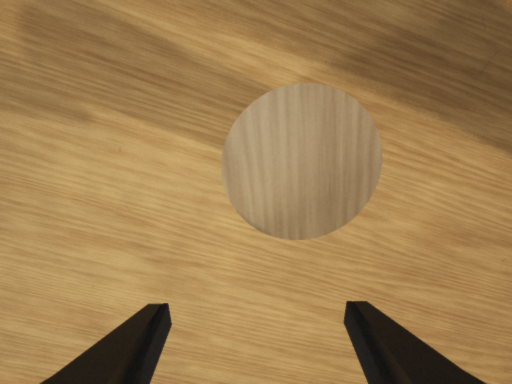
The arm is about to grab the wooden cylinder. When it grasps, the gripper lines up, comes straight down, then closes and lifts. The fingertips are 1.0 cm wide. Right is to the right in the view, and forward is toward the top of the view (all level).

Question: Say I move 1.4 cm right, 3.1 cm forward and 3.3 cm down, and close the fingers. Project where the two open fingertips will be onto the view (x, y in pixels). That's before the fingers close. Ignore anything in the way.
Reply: (220, 193) and (360, 192)

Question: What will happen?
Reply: It's held firmly, and lifts cleanly.

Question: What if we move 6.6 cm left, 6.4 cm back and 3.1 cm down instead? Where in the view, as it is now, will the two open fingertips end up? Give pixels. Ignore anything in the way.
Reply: (81, 358) and (189, 357)

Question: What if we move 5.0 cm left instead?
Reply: (24, 313) and (198, 311)

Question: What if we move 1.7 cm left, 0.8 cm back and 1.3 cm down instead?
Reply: (141, 302) and (289, 300)

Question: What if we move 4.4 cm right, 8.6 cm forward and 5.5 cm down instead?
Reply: (291, 56) and (427, 54)
